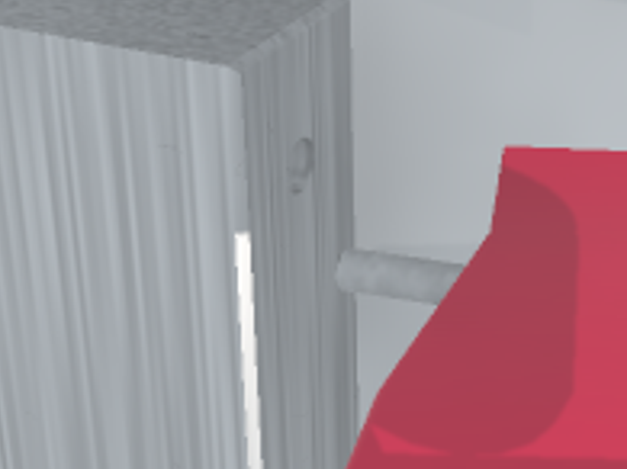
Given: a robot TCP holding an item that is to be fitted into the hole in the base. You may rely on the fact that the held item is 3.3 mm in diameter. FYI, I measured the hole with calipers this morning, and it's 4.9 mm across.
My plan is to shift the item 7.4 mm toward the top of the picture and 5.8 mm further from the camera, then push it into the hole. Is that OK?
No. Swing the item's rear end 3° toward the bottom of the picture and 2° further from the camera, pivoting on its leading end. Then make that move, and slide it straight in.
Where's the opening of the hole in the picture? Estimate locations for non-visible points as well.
x=300, y=165
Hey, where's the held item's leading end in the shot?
x=342, y=268
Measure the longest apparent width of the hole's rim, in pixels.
58
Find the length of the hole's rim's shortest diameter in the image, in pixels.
26
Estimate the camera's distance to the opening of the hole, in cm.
12.6 cm
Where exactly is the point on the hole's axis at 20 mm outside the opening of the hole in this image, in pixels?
x=527, y=209
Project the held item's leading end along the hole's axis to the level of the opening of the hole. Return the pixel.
x=248, y=248
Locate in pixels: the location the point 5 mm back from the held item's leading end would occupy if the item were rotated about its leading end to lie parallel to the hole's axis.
x=402, y=280
